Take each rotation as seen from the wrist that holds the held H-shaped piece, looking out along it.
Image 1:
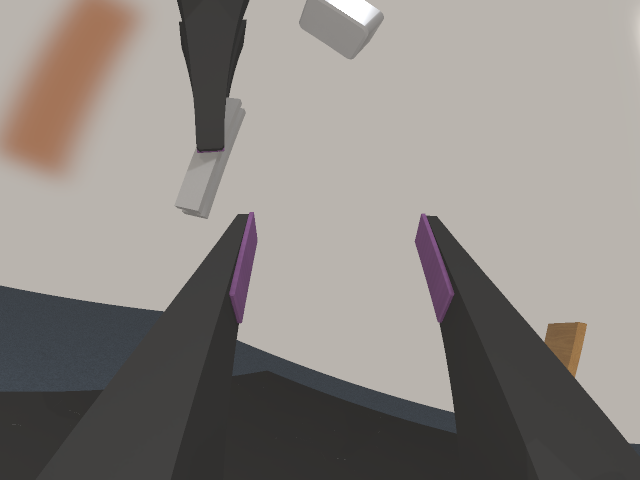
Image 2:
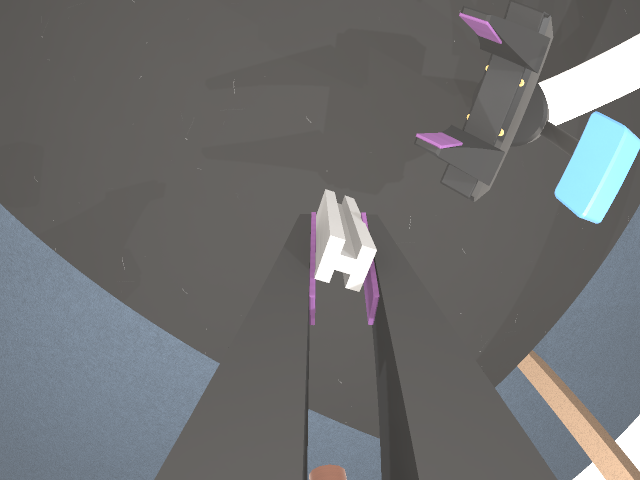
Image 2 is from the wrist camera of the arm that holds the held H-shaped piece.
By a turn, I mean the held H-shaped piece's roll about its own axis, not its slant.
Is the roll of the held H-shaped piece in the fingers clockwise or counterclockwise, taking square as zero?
clockwise
